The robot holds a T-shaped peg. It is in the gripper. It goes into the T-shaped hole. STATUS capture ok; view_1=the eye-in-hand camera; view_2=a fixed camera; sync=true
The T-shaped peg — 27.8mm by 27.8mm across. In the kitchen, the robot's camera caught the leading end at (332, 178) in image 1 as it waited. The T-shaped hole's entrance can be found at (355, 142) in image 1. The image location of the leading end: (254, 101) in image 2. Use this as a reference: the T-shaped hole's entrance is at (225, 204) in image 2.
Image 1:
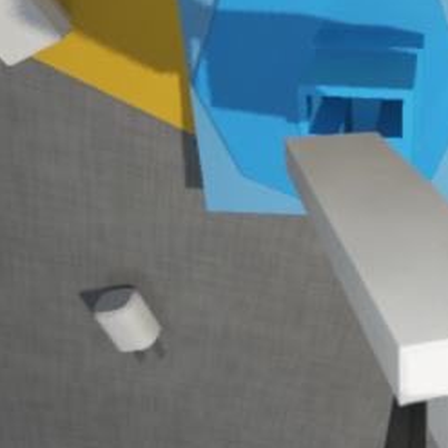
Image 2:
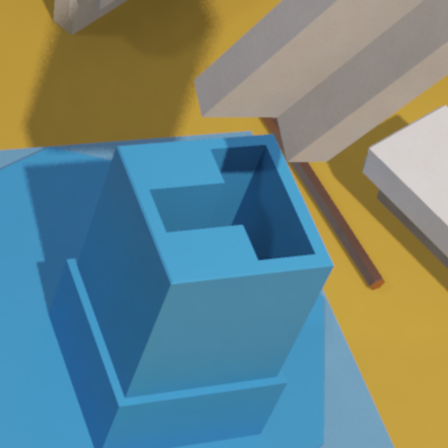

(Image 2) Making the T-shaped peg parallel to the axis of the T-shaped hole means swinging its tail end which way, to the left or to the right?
Left
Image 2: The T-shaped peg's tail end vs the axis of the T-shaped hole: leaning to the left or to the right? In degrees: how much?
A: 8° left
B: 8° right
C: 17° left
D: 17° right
D
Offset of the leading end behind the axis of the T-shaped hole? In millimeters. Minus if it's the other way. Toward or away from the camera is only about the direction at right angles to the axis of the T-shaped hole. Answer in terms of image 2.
3.0
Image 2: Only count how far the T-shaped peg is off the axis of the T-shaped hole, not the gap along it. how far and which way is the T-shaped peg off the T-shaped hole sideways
2.7 mm left
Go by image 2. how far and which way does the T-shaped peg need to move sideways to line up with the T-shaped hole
2.7 mm right
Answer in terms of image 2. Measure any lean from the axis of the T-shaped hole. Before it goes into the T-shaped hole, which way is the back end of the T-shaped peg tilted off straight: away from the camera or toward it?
The back end is tilted 11° toward the camera.
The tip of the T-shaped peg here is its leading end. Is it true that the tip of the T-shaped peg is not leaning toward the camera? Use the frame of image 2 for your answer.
Yes
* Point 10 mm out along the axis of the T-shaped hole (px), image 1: (352, 153)
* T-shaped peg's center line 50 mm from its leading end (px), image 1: (373, 240)
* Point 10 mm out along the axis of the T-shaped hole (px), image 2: (237, 174)
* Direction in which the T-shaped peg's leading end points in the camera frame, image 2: [-0.46, 0.32, 0.83]
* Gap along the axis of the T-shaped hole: 28.3 mm
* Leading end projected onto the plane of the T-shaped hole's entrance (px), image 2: (217, 190)
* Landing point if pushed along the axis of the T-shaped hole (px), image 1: (343, 142)
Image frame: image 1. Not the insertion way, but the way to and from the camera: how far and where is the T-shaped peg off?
1.5 mm too far from the camera
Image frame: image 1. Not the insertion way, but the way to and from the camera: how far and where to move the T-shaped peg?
1.5 mm closer to the camera
